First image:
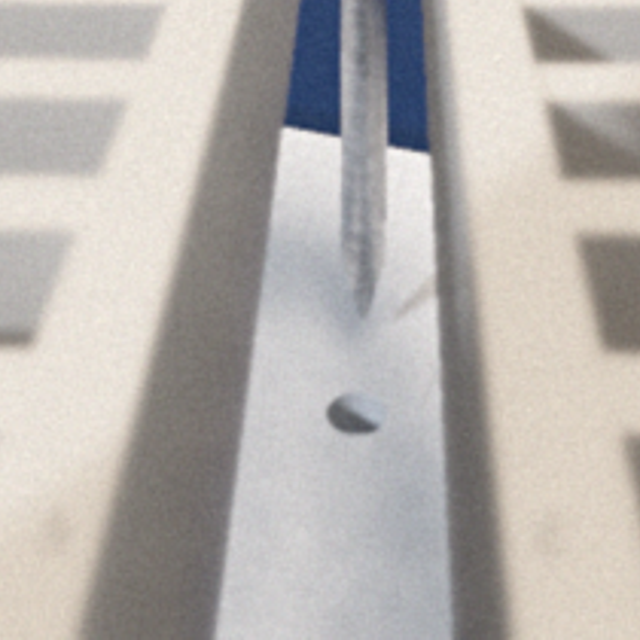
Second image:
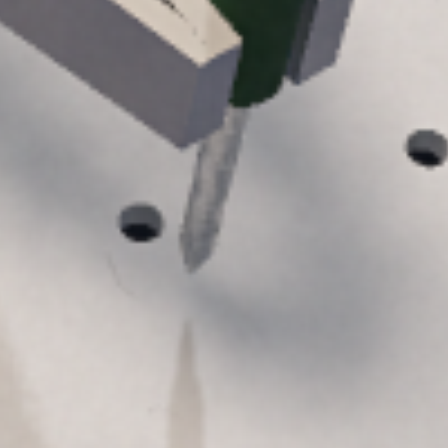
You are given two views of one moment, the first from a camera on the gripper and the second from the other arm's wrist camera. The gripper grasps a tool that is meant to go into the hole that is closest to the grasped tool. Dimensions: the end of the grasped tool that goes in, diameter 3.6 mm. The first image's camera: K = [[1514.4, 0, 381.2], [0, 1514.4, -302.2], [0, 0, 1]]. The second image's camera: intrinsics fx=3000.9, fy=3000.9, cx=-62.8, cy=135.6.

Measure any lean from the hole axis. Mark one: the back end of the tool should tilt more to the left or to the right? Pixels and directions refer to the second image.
left
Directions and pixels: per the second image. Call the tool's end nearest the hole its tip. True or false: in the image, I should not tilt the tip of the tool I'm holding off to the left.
True
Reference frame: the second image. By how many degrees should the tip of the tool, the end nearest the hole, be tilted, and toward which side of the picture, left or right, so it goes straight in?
2° to the right
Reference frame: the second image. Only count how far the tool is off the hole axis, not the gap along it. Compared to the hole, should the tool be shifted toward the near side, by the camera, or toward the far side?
Toward the far side, 6.2 mm.
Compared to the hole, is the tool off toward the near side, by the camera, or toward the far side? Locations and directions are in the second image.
Toward the near side, 6.2 mm.
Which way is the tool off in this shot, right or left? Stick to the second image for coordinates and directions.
It's off to the right.
